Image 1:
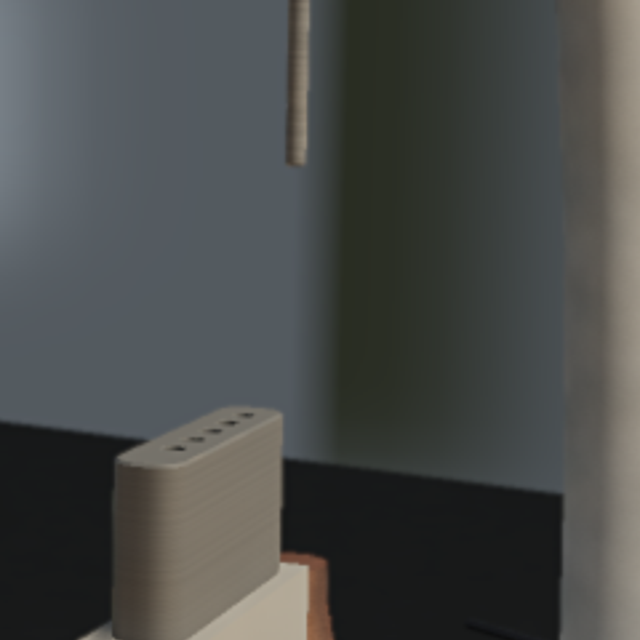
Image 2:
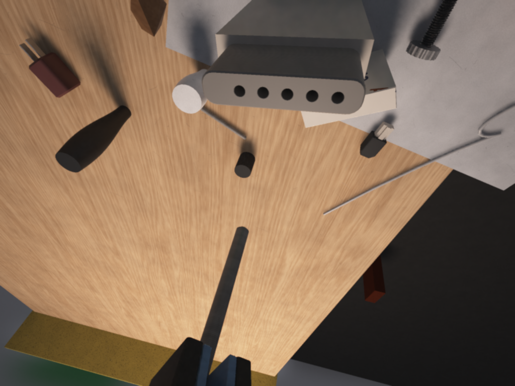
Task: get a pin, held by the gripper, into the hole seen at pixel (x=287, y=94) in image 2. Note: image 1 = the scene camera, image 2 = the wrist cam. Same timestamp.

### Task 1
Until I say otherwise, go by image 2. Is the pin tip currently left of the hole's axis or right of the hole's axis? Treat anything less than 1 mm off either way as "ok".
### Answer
left
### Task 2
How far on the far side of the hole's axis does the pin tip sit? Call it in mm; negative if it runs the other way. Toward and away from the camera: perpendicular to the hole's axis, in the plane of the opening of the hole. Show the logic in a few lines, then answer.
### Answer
Image 2: leading end at [243, 228], hole at [287, 94]
Image 1: leading end at [295, 166], hole at [210, 430]
Let g be the gap along the axis, d the offset away from image 2's camera, and s the offset to the right in image 2
s ≈ -1.8 mm
In image 2 it looks 48.1 mm out along the axis: 0.43 g + 0.9 d + 0.01 s = 48.1
In image 1 it looks 59.9 mm out along the axis: 0.98 g - 0.1 d + 0.16 s = 59.9
Solving: g = 63.8 mm, d = 23.0 mm
So: 23.0
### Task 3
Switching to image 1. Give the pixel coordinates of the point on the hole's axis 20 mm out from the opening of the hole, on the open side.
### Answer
[211, 347]
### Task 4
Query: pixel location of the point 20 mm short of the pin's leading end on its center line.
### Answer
[297, 78]
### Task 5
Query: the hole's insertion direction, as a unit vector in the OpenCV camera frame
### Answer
[-0.02, 1.00, 0.10]
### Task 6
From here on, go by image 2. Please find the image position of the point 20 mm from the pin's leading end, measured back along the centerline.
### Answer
[227, 279]
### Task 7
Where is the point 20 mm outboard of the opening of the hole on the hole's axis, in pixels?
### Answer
[281, 115]
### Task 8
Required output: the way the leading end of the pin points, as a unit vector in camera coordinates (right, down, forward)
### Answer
[0.20, -0.69, 0.69]
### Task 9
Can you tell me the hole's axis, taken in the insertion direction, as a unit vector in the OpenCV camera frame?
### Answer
[0.20, -0.69, 0.69]
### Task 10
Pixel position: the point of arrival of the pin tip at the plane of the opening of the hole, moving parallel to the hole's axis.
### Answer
[271, 133]
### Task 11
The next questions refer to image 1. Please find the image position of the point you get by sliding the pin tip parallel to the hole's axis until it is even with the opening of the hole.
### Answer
[289, 444]
